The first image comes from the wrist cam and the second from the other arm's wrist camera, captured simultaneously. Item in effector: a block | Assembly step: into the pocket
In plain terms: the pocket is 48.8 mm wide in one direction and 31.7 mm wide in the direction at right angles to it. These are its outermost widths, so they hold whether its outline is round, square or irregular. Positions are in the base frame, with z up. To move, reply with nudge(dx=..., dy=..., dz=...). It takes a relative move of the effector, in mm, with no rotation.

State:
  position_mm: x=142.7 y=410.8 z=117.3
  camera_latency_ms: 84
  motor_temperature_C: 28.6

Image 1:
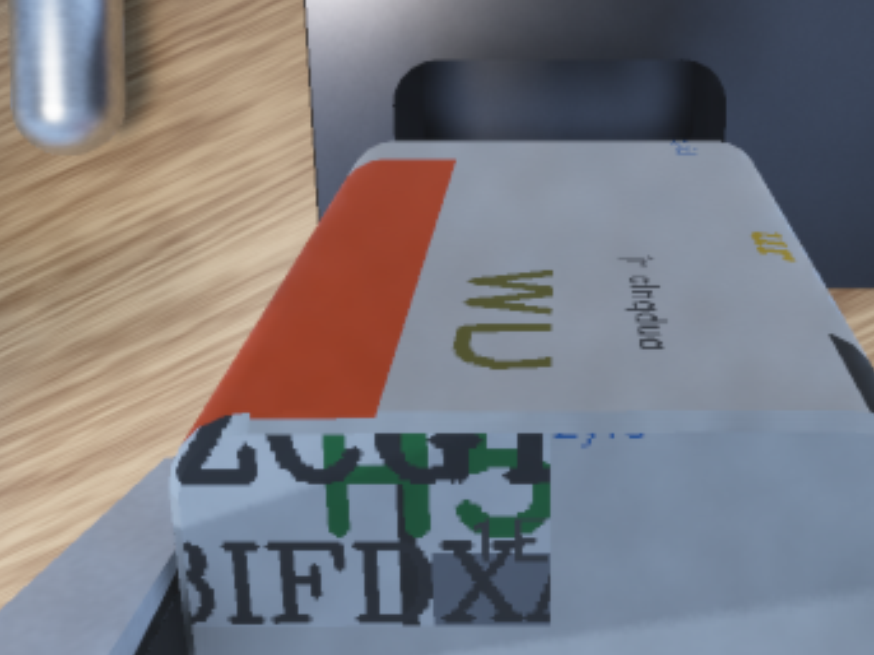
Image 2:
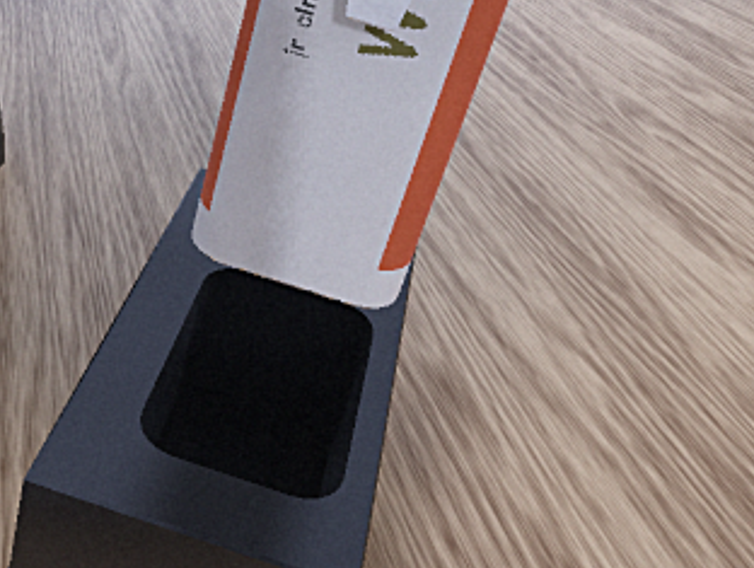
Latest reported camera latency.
84 ms
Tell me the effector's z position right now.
117.3
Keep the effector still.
nudge(dx=0.0, dy=0.0, dz=0.0)
